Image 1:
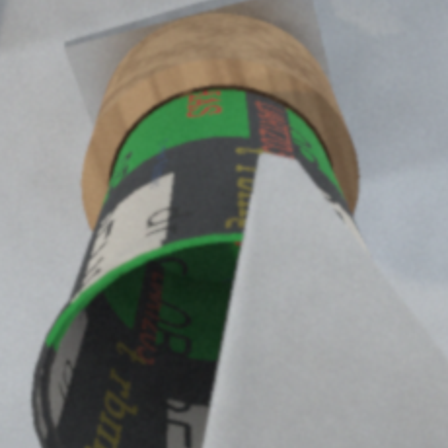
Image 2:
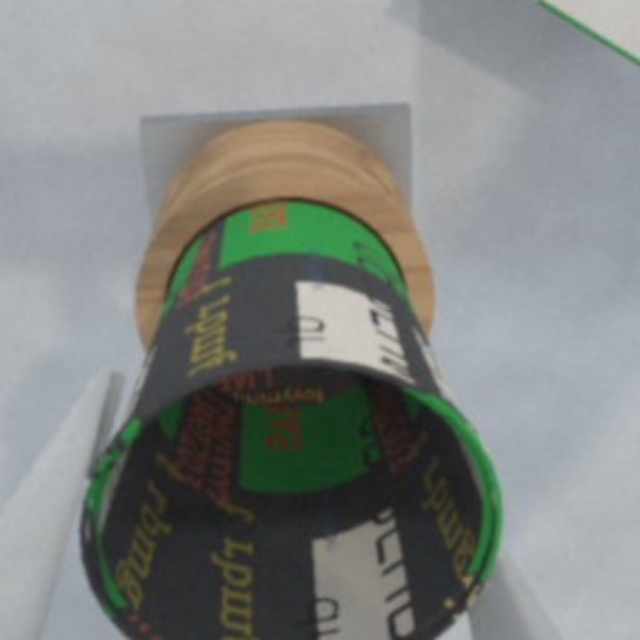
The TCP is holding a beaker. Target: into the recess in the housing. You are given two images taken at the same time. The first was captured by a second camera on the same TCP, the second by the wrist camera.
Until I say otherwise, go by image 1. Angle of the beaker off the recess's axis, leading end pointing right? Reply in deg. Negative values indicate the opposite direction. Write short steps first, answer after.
Leading end at [222, 190]
30 mm back along its center line: [225, 257]
If it were straight, that would be at [225, 257]
The difference has a component of 0.0 px left
At about 4.74 px/mm, that's 0.0 / 4.74 = 0.0 mm
Its rear end leans asin(0.0 / 30) = 0° that way
Final answer: 0
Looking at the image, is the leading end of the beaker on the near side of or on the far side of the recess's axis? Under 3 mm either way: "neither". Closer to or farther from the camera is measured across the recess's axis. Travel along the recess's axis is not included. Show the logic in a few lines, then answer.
Image 1: leading end at [222, 190], recess at [222, 190]
Image 2: leading end at [287, 310], recess at [287, 309]
Let g be the gap along the axis, d the offset away from image 1's camera, and s the offset to the right in image 1
s ≈ 0.0 mm
In image 1 it looks 0.2 mm out along the axis: 0.47 g + 0.88 d = 0.2
In image 2 it looks 0.2 mm out along the axis: 0.47 g - 0.18 d + 0.86 s = 0.2
Solving: g = 0.4 mm, d = 0.0 mm
Final answer: neither
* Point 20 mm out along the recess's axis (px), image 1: [224, 232]
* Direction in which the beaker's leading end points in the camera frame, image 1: [-0.10, -0.37, 0.93]
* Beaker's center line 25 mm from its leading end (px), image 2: [289, 369]
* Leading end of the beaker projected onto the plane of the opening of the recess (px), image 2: [287, 309]
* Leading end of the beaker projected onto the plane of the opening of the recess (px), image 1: [222, 190]
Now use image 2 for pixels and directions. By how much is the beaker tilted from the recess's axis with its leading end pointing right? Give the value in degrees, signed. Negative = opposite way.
0
